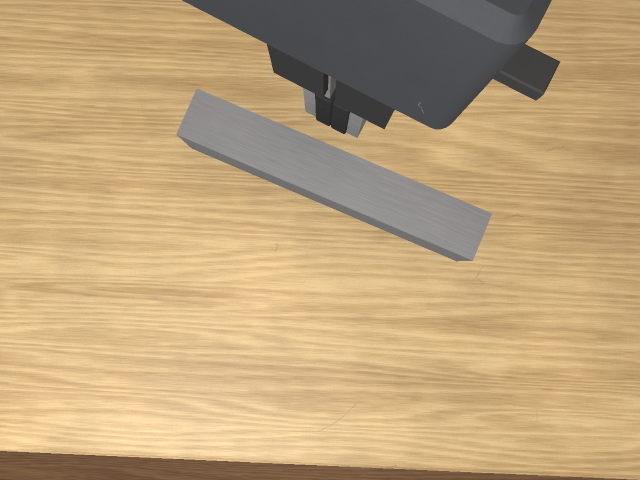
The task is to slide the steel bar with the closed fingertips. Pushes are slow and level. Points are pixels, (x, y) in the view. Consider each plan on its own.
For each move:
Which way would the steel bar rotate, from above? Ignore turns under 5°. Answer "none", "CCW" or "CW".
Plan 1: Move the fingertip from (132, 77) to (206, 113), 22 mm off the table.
none
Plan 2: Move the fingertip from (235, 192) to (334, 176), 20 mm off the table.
CW
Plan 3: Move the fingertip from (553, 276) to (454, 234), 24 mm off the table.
none
